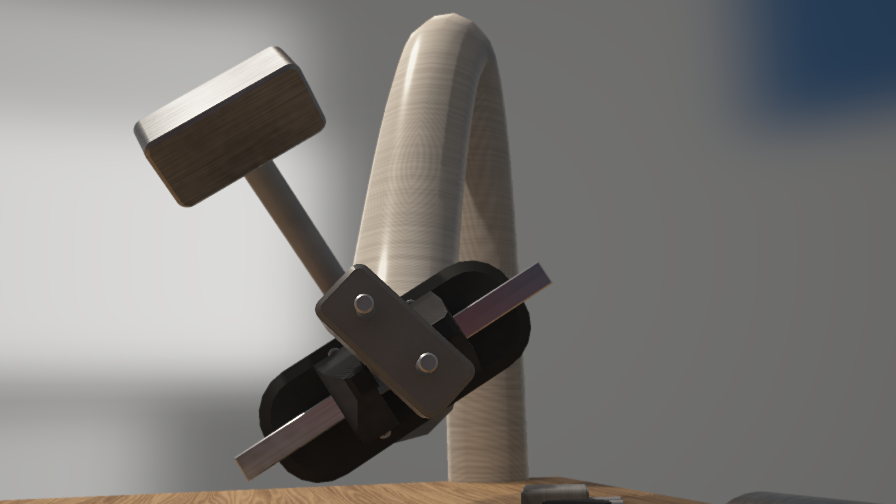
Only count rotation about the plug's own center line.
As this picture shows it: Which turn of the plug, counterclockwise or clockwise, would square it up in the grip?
Clockwise

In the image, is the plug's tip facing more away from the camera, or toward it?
Toward
